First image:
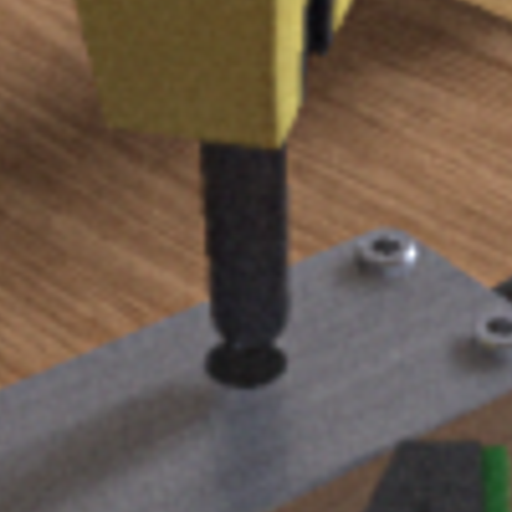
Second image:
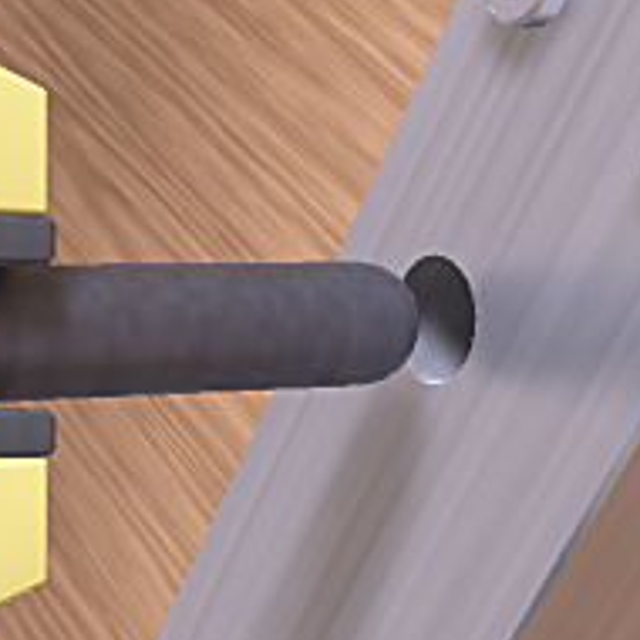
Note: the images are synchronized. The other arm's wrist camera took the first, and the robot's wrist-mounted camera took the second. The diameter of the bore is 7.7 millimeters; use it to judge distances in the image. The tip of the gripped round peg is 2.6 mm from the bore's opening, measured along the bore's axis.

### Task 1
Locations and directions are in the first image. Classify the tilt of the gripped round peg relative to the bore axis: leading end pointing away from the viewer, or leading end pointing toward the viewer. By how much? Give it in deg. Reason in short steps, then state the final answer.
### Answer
Leading end at [251, 341]
10 mm back along its center line: [247, 245]
If it were straight, that would be at [251, 244]
The difference has a component of 1.2 px toward the viewer
At about 6.51 px/mm, that's 1.2 / 6.51 = 0.2 mm
Its rear end leans asin(0.2 / 10) = 1° that way, so its leading end points away from the viewer
=> Away, 1 degree
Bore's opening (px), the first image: [244, 362]
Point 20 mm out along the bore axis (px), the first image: [243, 165]
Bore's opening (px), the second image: [433, 319]
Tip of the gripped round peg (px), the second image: [405, 322]
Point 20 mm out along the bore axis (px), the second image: [146, 317]
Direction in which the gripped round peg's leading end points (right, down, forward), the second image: [0.84, -0.03, 0.55]
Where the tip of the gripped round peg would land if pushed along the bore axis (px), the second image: [440, 322]
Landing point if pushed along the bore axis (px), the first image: [251, 364]
